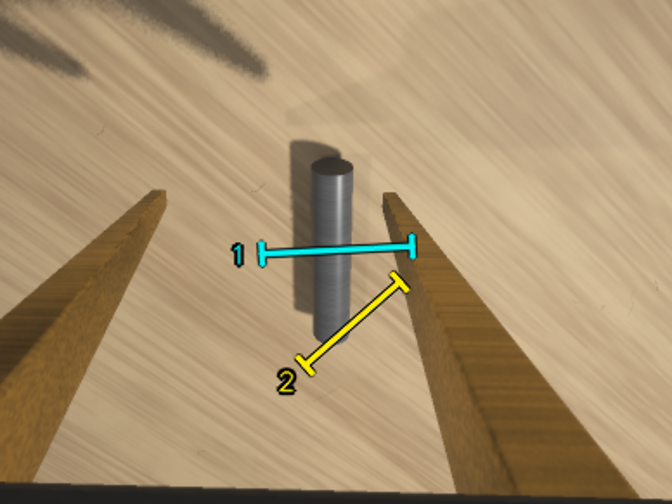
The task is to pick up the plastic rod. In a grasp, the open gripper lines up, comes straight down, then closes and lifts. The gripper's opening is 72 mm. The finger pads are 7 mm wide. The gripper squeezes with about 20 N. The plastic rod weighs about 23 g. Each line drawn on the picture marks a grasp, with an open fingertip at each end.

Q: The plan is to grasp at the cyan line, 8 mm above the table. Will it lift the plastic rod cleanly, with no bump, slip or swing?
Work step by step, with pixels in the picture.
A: Open fingertips: (261, 253) and (412, 246)
Way in: clear.
The fingers overlap it by 11 mm from their tips.
Width at the pads: 18 mm
Once gripped, the pads press on it head-on.
Weight: about 23 g
Center of mass: (331, 254), 1 mm horizontally from the middle of where it's gripped
The pads can hold that.
Answer: Yes.
